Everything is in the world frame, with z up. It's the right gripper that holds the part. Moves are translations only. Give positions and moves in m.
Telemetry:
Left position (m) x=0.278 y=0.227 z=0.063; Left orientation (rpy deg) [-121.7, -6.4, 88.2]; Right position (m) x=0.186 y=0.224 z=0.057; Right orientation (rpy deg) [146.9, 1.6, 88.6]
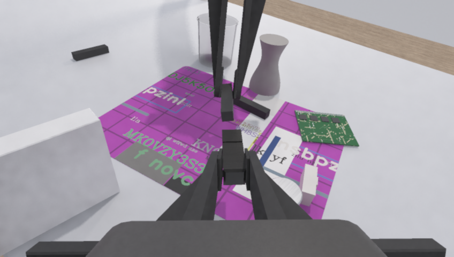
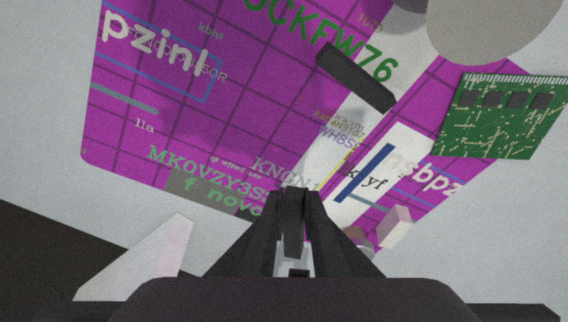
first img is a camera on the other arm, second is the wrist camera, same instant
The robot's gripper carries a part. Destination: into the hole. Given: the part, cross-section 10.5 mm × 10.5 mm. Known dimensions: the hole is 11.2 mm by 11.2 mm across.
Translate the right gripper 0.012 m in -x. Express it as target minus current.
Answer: x=-0.012 y=0.000 z=0.000

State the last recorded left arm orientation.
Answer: [-121.7, -6.4, 88.2]
